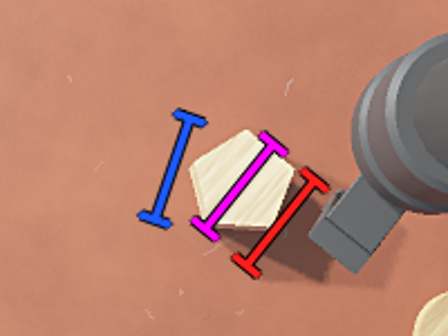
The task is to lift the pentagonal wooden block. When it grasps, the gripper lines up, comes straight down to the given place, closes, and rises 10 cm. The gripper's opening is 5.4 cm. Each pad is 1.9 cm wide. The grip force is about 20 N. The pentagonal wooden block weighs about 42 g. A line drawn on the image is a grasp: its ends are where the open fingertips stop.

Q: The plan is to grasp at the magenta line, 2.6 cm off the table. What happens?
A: It's held firmly, and lifts cleanly.
